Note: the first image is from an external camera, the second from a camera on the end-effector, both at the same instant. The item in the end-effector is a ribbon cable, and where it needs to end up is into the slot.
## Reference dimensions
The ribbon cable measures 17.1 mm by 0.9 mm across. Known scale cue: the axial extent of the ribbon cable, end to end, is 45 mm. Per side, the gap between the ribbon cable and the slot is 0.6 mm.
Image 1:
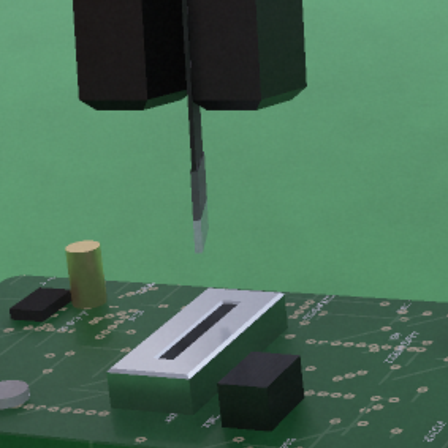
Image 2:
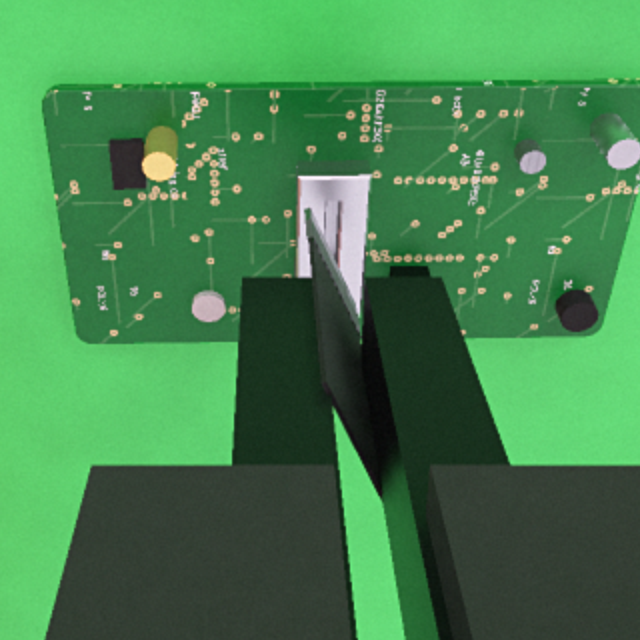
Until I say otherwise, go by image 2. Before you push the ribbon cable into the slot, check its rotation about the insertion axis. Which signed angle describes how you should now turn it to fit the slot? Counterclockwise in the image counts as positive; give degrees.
-24°
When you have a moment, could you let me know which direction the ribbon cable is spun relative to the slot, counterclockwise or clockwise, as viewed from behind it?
Counterclockwise
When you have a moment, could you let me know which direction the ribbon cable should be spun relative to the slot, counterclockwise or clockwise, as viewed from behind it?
Clockwise
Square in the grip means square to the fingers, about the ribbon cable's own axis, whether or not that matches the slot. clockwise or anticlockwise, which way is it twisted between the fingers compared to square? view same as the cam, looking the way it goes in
anticlockwise
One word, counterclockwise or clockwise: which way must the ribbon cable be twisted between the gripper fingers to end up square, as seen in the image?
clockwise
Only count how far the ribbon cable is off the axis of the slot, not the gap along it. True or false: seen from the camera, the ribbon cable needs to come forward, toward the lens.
False
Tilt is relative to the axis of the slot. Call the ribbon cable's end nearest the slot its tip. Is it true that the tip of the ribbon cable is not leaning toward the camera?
Yes
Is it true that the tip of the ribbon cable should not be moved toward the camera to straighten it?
No
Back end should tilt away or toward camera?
away
